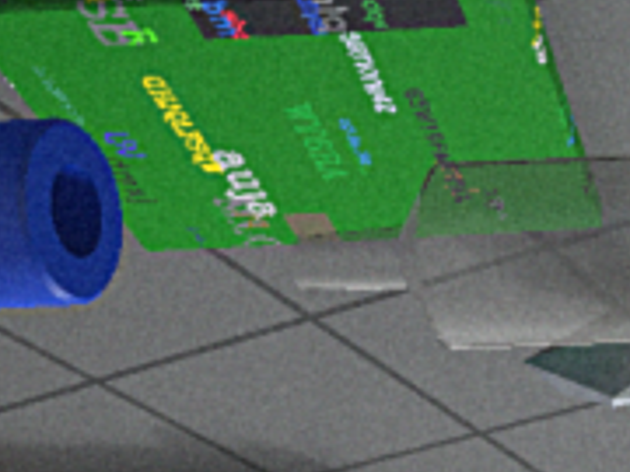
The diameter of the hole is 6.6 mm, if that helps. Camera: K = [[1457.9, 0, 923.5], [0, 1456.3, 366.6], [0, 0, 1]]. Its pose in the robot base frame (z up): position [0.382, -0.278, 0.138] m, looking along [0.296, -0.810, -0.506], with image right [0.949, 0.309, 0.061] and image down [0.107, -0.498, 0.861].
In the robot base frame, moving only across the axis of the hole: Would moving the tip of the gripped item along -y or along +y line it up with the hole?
+y
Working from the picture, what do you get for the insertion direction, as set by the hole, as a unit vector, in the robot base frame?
[-0.95, -0.31, 0.00]
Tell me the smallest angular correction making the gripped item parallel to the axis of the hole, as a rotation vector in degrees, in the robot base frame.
[0, 1, 0]
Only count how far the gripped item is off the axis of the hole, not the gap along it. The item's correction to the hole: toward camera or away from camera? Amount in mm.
Toward camera, 8.4 mm.
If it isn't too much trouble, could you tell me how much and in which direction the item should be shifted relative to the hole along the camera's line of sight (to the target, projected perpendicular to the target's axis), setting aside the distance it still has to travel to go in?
8.4 mm toward the camera
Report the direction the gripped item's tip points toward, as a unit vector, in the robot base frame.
[-0.95, -0.31, -0.01]
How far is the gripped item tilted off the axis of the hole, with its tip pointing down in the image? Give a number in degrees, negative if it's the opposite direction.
-1
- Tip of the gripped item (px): (301, 262)
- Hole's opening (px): (77, 211)
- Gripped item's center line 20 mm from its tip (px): (562, 251)
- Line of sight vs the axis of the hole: 62 deg
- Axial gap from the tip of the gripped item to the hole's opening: 12.0 mm
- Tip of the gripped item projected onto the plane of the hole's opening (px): (143, 270)
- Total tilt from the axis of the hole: 1 deg
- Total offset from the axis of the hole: 9.6 mm
